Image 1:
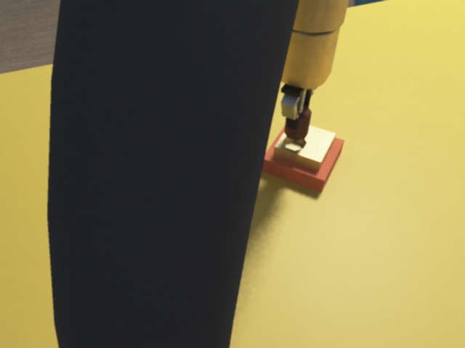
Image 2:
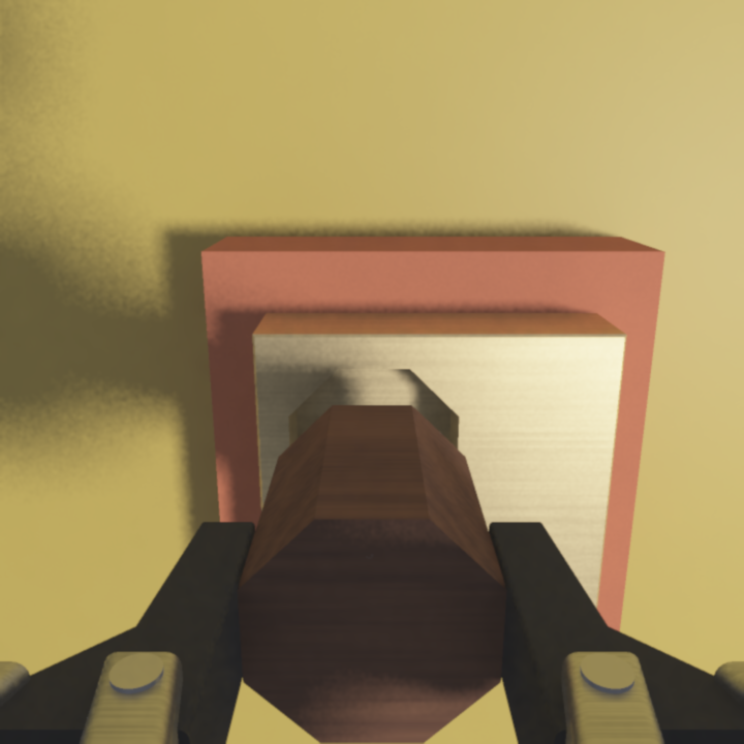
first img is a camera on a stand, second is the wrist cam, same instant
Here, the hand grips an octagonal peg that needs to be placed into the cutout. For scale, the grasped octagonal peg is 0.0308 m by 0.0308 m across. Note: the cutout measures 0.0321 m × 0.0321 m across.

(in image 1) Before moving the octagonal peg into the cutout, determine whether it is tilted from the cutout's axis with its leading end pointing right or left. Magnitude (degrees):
Right, 0.1 deg

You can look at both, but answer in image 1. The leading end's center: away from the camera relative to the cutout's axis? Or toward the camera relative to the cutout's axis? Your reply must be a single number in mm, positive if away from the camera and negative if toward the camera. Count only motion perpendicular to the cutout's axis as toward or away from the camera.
-0.3
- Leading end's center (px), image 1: x=296, y=132
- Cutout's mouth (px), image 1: x=294, y=142
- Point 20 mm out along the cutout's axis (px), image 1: x=296, y=131
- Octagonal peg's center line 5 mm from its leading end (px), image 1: x=296, y=130
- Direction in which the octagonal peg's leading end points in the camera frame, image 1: [0.02, 0.68, 0.73]
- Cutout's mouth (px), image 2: x=373, y=449
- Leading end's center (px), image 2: x=372, y=491
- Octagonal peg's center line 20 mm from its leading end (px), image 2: x=372, y=556
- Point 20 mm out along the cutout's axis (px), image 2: x=373, y=497
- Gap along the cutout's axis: 17.9 mm
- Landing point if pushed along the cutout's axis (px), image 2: x=372, y=449
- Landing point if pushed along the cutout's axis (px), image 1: x=294, y=142
